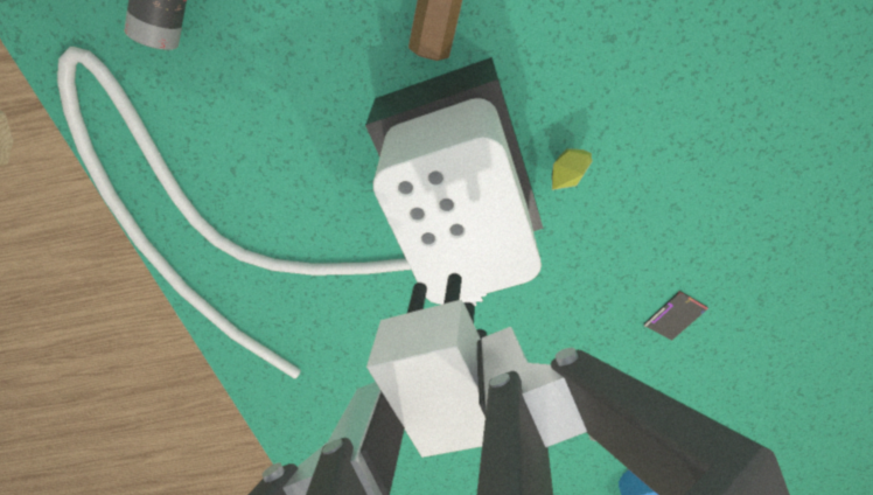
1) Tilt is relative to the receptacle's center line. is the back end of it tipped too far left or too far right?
left
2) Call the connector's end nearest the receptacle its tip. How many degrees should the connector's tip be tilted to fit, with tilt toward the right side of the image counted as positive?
-5°
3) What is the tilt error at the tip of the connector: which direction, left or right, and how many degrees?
Right, 5°
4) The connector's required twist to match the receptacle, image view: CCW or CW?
CW
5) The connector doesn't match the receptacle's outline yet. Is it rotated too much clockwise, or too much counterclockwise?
It's rotated too much counterclockwise.
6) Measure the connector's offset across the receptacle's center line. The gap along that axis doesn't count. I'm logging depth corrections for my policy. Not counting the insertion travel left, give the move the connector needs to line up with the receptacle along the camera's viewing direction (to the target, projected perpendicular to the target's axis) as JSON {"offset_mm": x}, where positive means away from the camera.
{"offset_mm": -13.8}
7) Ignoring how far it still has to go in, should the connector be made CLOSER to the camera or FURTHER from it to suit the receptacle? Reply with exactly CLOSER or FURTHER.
CLOSER
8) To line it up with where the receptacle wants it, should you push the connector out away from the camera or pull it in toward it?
Pull in
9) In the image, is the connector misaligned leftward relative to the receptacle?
No
